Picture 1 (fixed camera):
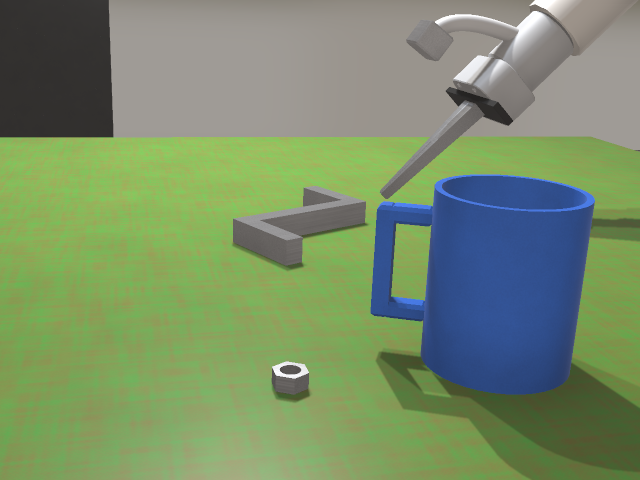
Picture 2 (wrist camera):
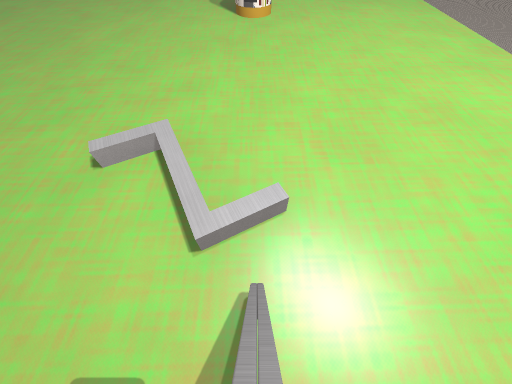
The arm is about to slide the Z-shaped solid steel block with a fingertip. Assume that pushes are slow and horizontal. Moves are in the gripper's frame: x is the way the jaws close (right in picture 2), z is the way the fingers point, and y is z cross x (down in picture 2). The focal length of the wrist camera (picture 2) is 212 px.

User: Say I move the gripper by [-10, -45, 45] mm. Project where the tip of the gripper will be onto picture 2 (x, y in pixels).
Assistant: [243, 191]

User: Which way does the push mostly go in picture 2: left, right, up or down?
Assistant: up

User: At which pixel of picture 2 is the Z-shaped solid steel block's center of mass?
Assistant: [181, 174]

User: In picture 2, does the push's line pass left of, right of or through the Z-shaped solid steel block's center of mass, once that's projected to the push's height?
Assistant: Right of it

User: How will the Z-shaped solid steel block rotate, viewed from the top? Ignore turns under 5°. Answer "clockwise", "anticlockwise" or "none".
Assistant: anticlockwise
